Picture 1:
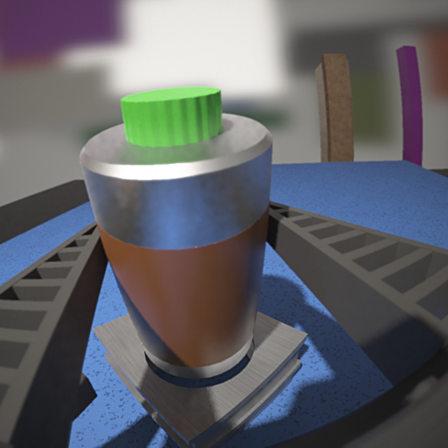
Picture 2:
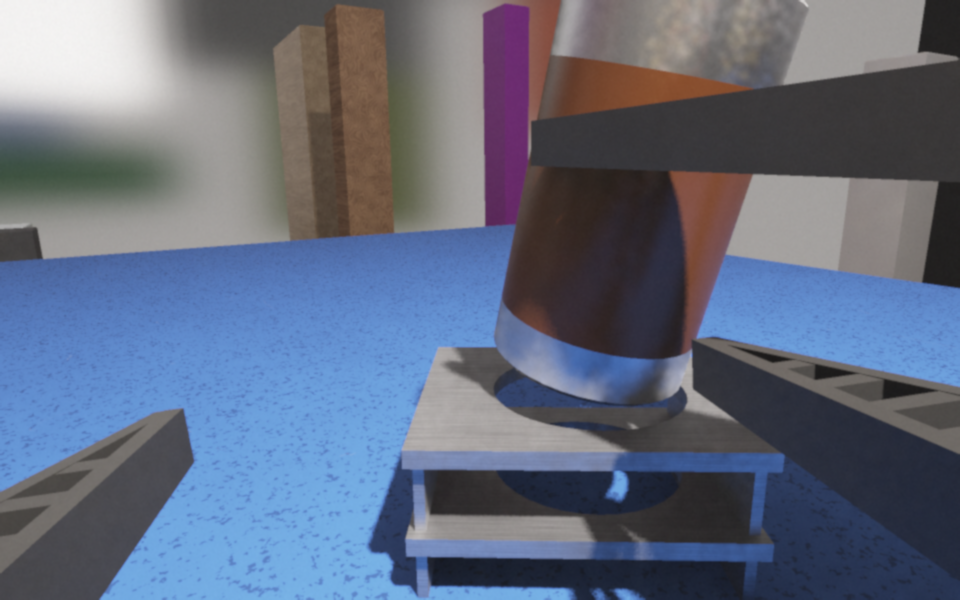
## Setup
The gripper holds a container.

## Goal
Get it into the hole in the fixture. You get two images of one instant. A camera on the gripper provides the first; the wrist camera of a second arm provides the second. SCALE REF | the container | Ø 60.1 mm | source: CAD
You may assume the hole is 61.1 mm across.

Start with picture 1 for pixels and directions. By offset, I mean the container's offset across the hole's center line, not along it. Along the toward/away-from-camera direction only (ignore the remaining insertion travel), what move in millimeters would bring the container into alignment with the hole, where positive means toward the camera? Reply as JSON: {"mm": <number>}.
{"mm": 1.5}
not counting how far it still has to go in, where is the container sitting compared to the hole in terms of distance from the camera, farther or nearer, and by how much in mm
farther, 1.5 mm
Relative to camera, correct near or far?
Near
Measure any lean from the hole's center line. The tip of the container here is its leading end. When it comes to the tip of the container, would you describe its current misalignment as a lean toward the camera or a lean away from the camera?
Away
